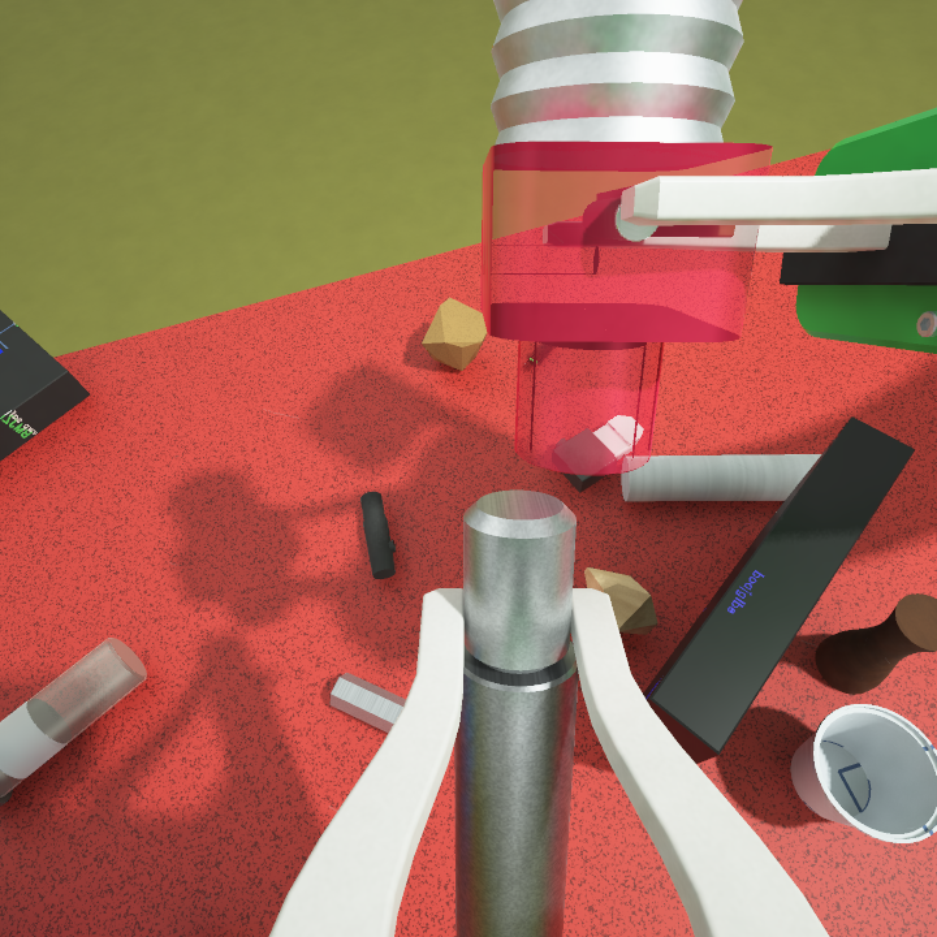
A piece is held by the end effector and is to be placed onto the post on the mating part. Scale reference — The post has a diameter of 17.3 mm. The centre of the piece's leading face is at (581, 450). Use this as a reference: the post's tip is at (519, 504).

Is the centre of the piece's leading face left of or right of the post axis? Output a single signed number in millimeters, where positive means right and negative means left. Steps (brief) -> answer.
Leading end at (581, 450), post at (519, 504)
Gap along the axis ≈ 4.4 mm
Pushed straight on, it lands at (579, 475)
Its miss has a component of 58.4 px right
Scale that way ≈ 6.15 px/mm
Offset = 58.4 / 6.15 = 9.5 mm
Final answer: 9.5
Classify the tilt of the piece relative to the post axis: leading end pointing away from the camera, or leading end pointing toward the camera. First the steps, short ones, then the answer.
Leading end at (581, 450)
50 mm back along its center line: (606, 123)
If it were straight, that would be at (598, 129)
The difference has a component of 7.0 px toward the camera
At about 1.69 px/mm, that's 7.0 / 1.69 = 4.1 mm
Its back end leans asin(4.1 / 50) = 5° that way, so its leading end points away from the camera
Final answer: away
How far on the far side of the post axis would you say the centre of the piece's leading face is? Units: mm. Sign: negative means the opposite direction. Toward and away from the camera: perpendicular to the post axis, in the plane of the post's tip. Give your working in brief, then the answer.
Leading end at (581, 450), post at (519, 504)
Gap along the axis ≈ 4.4 mm
Pushed straight on, it lands at (579, 475)
Its miss has a component of 31.6 px away from the camera
Scale that way ≈ 1.93 px/mm
Offset = 31.6 / 1.93 = 16.4 mm
Final answer: 16.4
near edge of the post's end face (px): (516, 519)
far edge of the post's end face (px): (522, 490)
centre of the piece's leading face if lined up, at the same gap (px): (520, 476)
